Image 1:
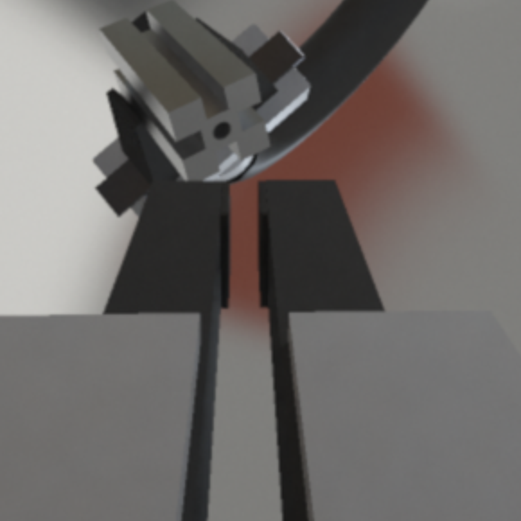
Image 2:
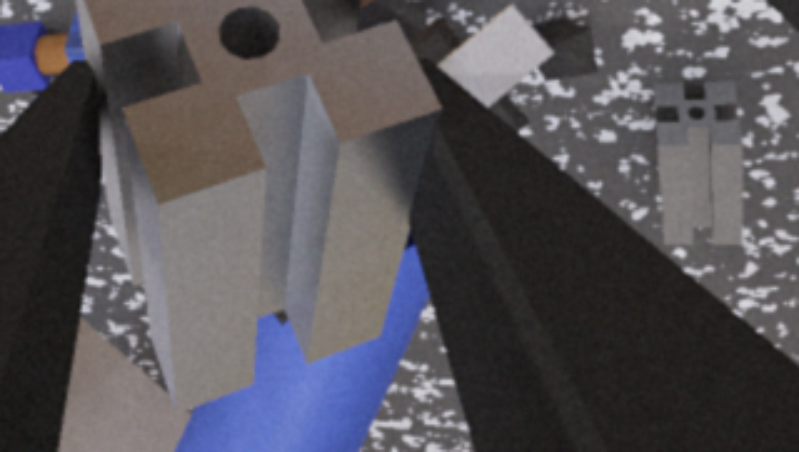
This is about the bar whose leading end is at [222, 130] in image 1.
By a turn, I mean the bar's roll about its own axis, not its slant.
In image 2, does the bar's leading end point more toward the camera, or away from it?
Away
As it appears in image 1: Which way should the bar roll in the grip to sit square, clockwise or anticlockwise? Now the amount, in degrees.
19.6 degrees anticlockwise
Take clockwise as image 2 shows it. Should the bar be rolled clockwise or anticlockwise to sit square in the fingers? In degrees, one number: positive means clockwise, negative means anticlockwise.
19.6
